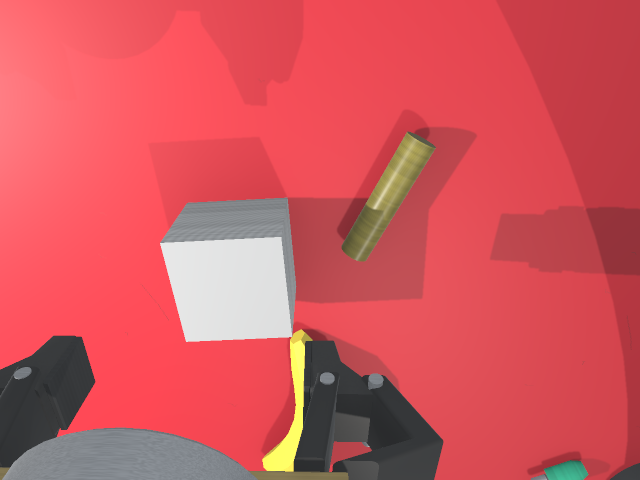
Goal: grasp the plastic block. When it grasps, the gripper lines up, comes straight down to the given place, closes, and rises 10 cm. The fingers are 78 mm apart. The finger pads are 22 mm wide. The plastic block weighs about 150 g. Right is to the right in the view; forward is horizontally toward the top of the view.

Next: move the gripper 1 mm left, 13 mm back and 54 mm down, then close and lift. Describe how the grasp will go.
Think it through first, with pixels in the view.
Open fingertips: (146, 299) and (307, 302)
Their height above the table: 57 mm
Way in: clear.
Between the pads: nothing. They close 9 mm short of it.
Answer: The fingers miss it, and close on air.

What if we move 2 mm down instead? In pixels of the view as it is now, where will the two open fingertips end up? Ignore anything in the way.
(91, 356) and (305, 360)

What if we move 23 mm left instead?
(24, 359) and (240, 363)

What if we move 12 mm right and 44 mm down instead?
(162, 290) and (334, 293)

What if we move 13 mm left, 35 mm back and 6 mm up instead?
(72, 438) and (273, 441)
